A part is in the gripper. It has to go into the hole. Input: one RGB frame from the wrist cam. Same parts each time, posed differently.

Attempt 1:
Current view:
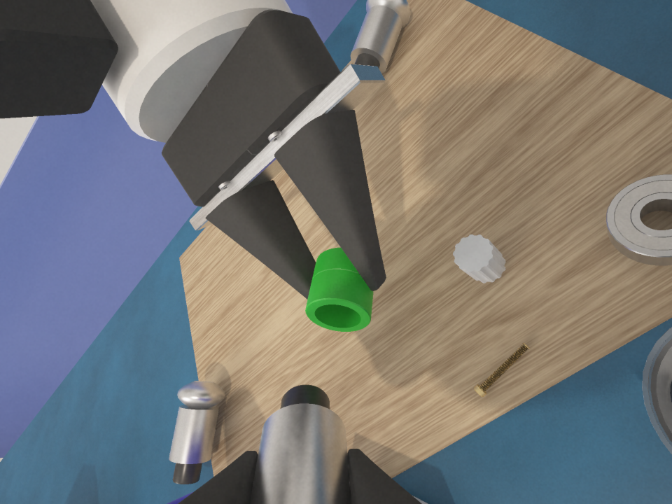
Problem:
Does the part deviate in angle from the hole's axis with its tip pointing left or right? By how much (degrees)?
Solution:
7.3° left

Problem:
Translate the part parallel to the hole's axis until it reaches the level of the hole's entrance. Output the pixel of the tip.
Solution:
[322, 315]

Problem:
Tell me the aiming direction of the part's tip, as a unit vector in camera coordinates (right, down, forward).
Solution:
[-0.04, -0.41, 0.91]

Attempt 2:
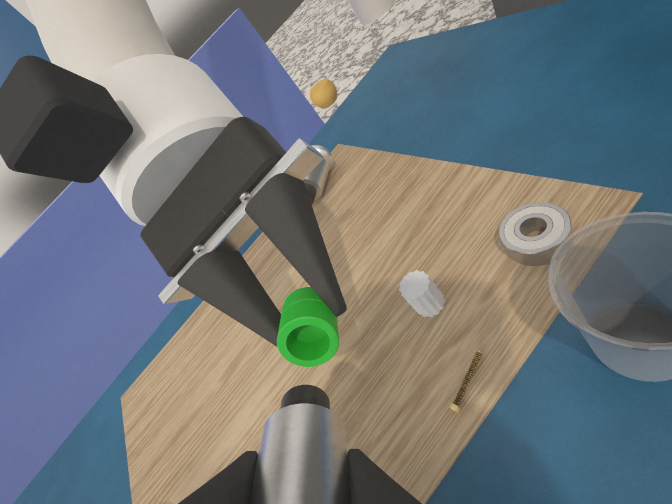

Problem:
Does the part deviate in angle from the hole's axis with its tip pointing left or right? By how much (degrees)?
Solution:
0.0°

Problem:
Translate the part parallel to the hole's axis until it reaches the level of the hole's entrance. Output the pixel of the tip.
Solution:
[308, 343]

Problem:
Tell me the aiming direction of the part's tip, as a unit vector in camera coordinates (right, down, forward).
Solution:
[-0.04, -0.41, 0.91]

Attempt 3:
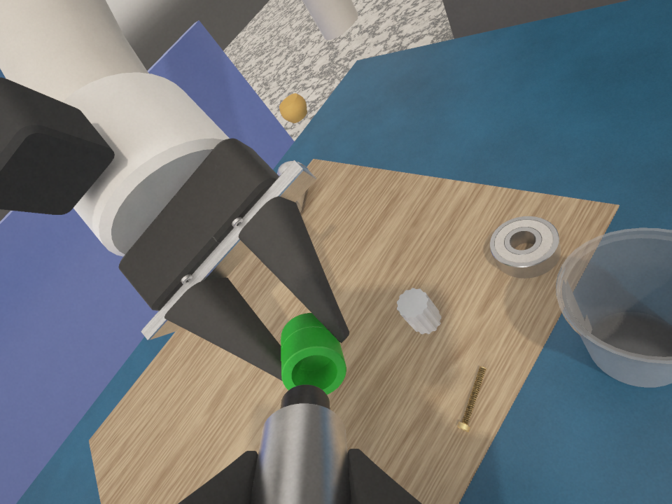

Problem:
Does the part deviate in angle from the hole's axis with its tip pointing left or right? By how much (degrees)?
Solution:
6.5° right

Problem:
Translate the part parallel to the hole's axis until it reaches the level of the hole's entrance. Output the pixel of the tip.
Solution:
[301, 362]

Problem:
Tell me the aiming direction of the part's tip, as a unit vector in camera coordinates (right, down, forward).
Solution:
[-0.04, -0.41, 0.91]

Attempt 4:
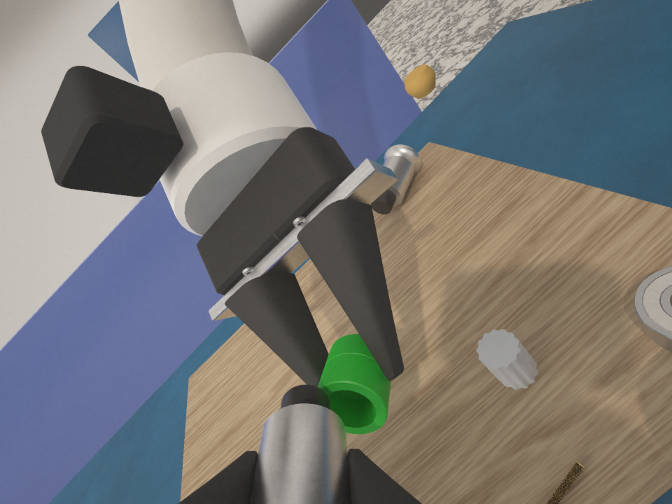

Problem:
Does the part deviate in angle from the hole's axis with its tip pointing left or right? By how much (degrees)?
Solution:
14.1° left

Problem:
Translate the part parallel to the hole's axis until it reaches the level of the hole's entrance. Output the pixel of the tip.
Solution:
[309, 391]

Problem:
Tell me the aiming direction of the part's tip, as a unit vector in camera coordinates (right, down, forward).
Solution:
[-0.04, -0.41, 0.91]

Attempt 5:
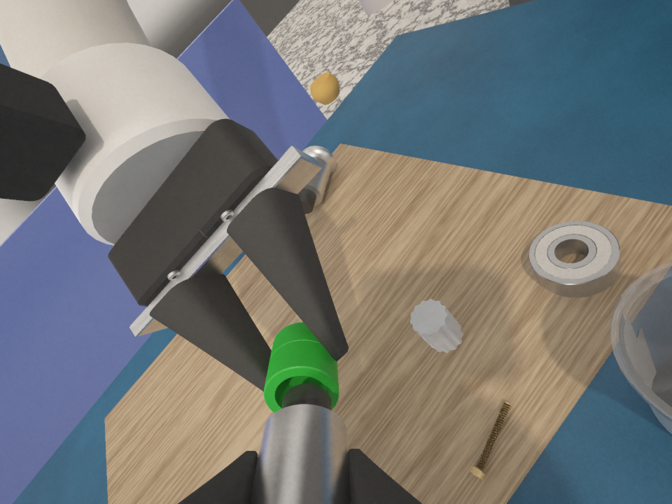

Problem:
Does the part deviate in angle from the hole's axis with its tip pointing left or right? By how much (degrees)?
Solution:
0.7° right

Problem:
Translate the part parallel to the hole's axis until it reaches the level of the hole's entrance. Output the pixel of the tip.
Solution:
[307, 393]

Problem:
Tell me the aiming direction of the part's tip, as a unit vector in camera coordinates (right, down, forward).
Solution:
[-0.02, -0.44, 0.90]

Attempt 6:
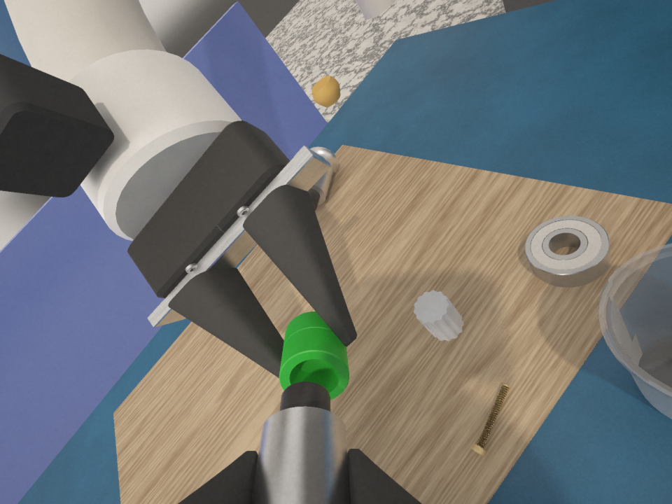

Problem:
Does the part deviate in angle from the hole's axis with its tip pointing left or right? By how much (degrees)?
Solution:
0.1° right

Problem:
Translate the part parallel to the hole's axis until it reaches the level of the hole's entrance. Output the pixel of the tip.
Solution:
[307, 370]

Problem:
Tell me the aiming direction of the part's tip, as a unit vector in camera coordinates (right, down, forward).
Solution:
[-0.03, -0.53, 0.85]

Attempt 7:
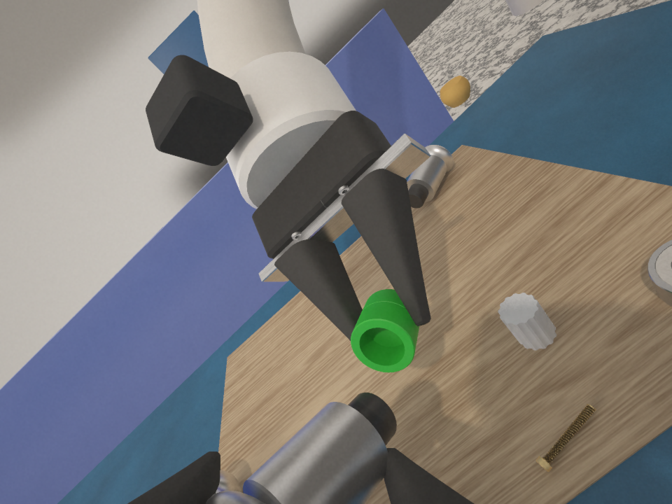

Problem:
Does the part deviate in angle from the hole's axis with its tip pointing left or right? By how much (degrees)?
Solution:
21.3° right

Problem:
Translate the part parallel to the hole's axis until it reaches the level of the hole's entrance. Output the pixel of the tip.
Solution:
[391, 355]

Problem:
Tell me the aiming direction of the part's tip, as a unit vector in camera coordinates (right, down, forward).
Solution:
[0.64, -0.31, 0.71]

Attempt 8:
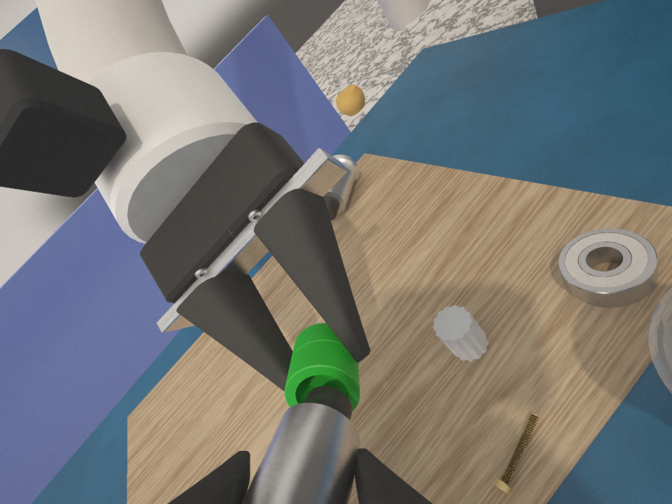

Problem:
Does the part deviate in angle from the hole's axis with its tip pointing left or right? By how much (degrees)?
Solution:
11.6° right

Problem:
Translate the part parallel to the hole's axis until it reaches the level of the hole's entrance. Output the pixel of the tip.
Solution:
[329, 397]

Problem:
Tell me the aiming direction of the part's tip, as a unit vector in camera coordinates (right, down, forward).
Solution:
[0.23, -0.38, 0.90]
